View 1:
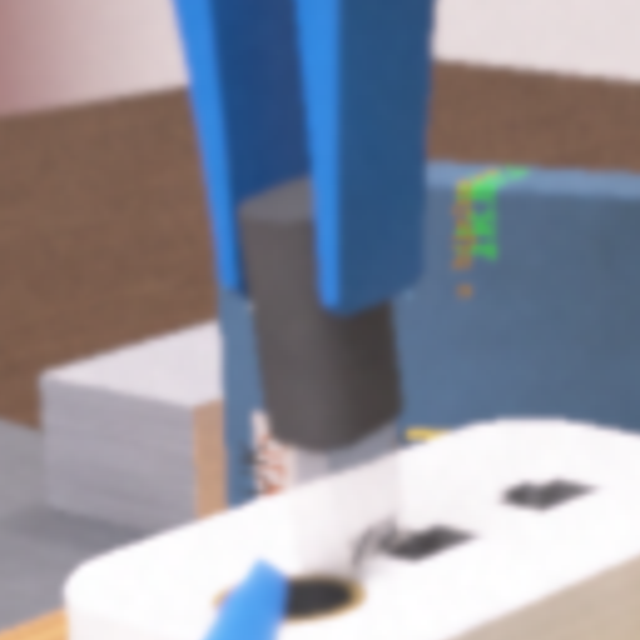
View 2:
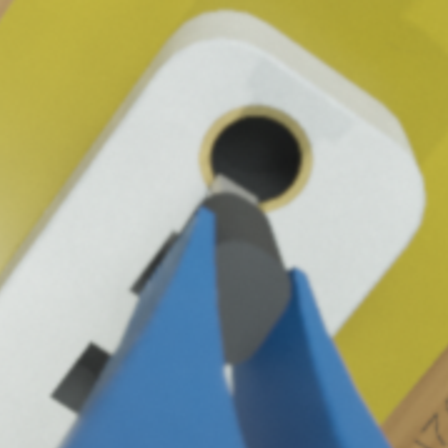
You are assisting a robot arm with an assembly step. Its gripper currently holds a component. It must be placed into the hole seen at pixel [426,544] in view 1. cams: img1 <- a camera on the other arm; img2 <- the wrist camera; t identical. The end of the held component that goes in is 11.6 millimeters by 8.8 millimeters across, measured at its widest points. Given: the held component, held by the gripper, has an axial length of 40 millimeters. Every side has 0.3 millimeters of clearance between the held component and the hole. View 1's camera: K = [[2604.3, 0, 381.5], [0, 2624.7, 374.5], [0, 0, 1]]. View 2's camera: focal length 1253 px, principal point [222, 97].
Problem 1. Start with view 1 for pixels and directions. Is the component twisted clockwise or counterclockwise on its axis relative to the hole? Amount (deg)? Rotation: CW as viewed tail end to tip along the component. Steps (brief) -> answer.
Across its tip, its midline runs from [322, 545] to [384, 560]
Matched to the hole, that would run from [323, 545] to [383, 561]
So it's rolled about 2° counterclockwise
Answer: Counterclockwise, 2 degrees

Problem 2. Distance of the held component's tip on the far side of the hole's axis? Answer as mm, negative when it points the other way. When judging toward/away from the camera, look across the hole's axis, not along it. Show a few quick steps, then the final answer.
View 1: tip at [353, 553], hole at [426, 544]
View 2: tip at [215, 217], hole at [169, 273]
Let g be the gap along the axis, d the offset away from view 1's camera, and s the offset to the right in view 1
s ≈ -8.2 mm
In view 1 it looks -0.8 mm out along the axis: 0.95 g + 0.32 d = -0.8
In view 2 it looks -9.2 mm out along the axis: 0.4 g + 0.88 d + 0.25 s = -9.2
Solving: g = 2.2 mm, d = -9.1 mm
Answer: -9.1

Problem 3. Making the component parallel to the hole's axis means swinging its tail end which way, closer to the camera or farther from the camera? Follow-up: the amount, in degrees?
Farther, 6 degrees

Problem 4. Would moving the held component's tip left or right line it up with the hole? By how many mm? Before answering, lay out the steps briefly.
Tip at [353, 553], hole at [426, 544]
Gap along the axis ≈ 2.3 mm
Pushed straight in, it lands at [353, 573]
Its miss has a component of 74.0 px left
Scale that way ≈ 9.02 px/mm
Offset = 74.0 / 9.02 = 8.2 mm
Answer: Right, 8.2 mm

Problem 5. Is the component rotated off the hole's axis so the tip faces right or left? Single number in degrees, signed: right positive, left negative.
5

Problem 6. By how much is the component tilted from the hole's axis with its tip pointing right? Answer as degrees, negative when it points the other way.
5
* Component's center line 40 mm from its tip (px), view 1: [308, 200]
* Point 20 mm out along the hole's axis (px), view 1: [422, 371]
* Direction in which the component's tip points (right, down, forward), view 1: [0.11, 0.93, 0.35]
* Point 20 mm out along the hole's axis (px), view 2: [159, 331]
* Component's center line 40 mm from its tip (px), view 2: [229, 303]
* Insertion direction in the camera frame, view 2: [0.03, -0.27, 0.96]
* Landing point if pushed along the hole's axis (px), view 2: [216, 212]
